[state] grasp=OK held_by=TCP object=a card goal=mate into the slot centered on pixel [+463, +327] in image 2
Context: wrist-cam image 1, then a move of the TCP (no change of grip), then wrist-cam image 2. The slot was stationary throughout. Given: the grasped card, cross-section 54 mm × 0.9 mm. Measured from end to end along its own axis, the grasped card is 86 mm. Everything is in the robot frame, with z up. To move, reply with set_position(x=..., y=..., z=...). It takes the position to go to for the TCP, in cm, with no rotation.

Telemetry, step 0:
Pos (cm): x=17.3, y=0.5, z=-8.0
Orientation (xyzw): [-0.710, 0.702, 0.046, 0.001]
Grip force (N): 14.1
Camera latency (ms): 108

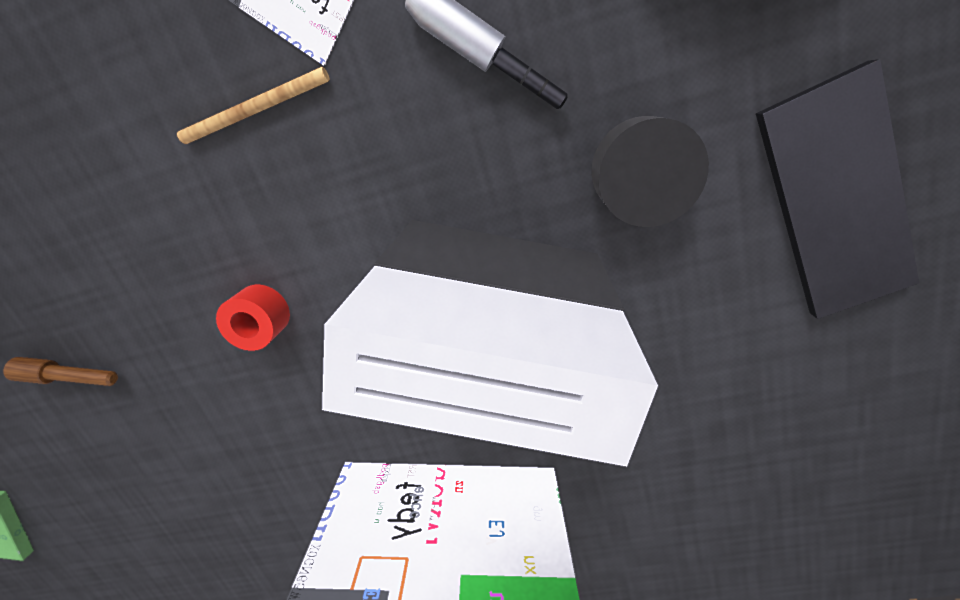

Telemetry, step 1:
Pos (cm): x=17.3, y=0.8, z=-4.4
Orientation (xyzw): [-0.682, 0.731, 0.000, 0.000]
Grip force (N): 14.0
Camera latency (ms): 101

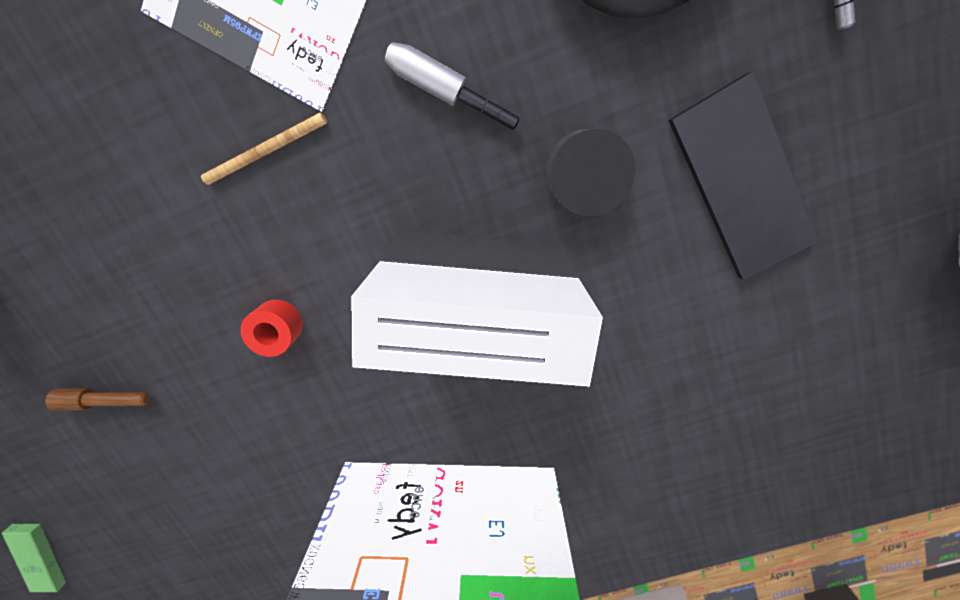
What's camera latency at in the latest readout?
101 ms
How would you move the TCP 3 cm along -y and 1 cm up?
set_position(x=17.3, y=-2.2, z=-3.4)
